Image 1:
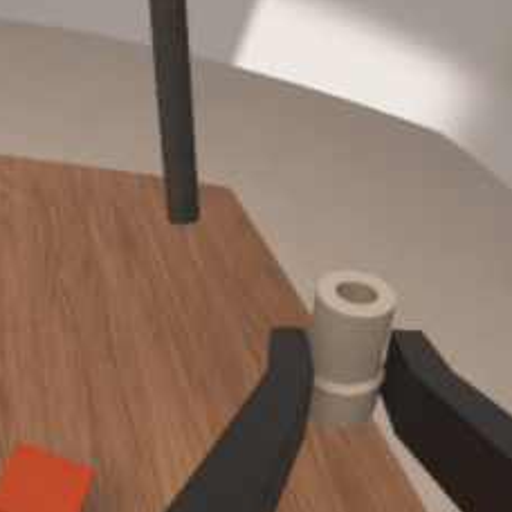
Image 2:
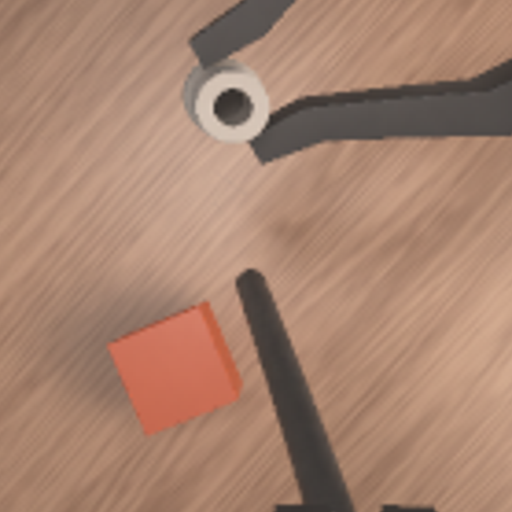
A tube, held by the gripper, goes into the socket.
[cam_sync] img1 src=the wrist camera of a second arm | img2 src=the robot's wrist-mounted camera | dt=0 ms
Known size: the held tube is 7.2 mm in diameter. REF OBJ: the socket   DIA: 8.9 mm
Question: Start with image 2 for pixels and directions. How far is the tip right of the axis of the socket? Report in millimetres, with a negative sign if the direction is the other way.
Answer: 5

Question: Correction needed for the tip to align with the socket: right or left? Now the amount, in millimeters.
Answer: Left, 5 mm

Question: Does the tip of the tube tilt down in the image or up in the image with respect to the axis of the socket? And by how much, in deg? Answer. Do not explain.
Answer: Up, 4°

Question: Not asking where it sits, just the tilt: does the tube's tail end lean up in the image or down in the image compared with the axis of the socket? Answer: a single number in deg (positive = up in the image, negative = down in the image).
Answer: -4

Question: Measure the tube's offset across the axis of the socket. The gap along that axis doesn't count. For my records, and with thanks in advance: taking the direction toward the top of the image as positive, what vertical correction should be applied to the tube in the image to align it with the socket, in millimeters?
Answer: +40 mm

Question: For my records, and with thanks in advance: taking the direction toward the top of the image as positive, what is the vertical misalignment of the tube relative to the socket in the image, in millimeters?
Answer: -40 mm

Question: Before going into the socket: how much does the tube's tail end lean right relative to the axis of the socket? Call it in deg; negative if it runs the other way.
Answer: 1

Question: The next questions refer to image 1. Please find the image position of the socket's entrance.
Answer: (357, 291)

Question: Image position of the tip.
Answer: (183, 217)

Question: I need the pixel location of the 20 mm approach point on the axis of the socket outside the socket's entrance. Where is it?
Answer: (372, 204)

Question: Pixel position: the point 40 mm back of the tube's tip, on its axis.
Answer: (170, 38)

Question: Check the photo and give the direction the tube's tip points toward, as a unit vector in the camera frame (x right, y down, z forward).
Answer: [0.05, 0.82, 0.57]

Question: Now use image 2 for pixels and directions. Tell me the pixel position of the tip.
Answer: (250, 283)

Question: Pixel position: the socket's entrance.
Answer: (233, 107)

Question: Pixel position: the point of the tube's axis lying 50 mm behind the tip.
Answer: (285, 379)

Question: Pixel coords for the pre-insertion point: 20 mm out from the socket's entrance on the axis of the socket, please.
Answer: (242, 118)

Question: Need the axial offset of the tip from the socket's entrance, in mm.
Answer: 7 mm

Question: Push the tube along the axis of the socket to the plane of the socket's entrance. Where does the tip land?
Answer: (247, 274)

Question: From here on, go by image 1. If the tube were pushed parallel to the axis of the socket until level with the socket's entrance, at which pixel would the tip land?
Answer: (183, 245)
